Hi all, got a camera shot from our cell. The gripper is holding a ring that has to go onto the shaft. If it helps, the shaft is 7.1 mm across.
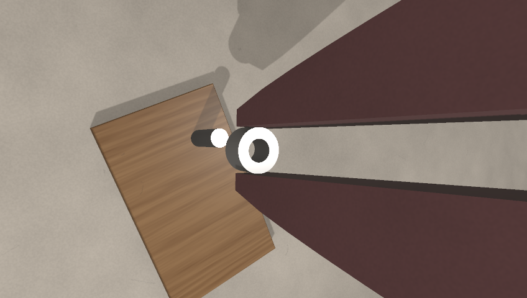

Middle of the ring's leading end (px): (244, 149)
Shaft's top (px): (219, 138)
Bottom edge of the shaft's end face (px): (219, 147)
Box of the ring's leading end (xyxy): [224, 127, 263, 171]
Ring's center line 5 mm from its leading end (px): (252, 149)
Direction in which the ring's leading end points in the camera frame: [-0.51, -0.04, 0.86]
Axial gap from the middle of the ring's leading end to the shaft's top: 16 mm
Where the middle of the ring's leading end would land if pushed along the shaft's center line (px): (224, 148)
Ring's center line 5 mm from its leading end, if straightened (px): (252, 149)
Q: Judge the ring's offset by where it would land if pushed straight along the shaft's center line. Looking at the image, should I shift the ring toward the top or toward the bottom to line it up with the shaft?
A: Shift it toward the top of the image.
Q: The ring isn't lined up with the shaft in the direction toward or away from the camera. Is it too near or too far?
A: Too far
